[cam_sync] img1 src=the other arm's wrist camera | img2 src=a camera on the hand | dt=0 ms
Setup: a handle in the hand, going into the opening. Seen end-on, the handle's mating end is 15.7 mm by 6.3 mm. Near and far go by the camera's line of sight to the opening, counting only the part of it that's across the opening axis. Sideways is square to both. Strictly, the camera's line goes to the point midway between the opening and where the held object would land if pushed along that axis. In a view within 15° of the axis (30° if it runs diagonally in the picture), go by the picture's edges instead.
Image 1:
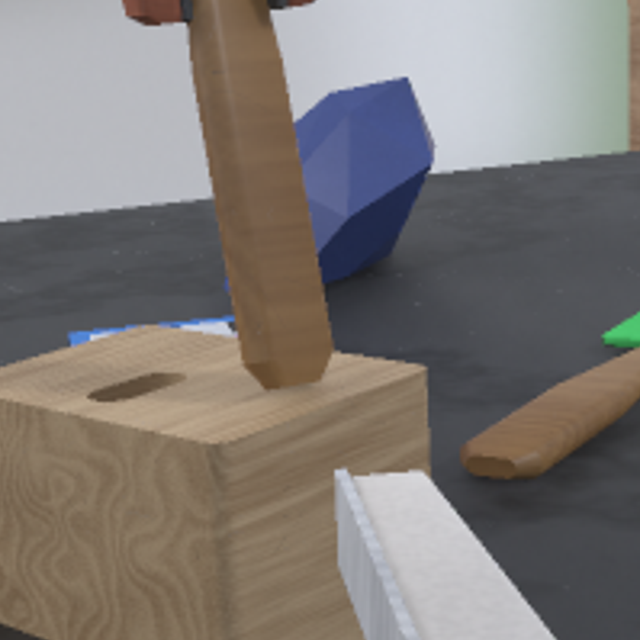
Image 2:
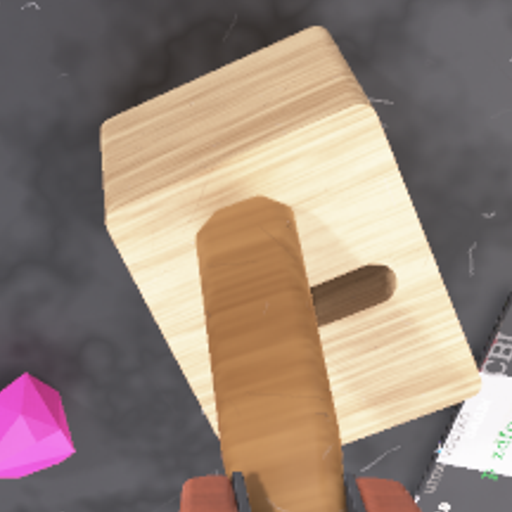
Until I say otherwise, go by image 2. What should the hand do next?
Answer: Tilt the handle's rear end 5.2° right and 15.2° toward the camera, pivoting on its leading end. Shift the handle 11 mm right and 22 mm away from the camera. Then push it straight in.
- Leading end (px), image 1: [293, 385]
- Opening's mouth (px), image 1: [137, 386]
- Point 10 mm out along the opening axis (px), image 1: [132, 320]
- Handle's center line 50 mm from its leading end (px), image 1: [232, 36]
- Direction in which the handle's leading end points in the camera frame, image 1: [0.17, 0.99, -0.02]
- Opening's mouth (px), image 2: [344, 296]
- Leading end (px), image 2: [241, 210]
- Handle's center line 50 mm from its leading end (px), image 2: [285, 474]
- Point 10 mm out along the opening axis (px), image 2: [357, 328]
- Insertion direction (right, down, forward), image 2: [0.03, -0.49, 0.87]
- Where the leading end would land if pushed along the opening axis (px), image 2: [240, 207]
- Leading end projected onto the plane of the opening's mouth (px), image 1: [294, 392]
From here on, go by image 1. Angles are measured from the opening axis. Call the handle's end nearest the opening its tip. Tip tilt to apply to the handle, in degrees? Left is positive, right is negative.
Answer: +5.7°
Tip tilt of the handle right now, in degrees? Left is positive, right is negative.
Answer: -5.7°
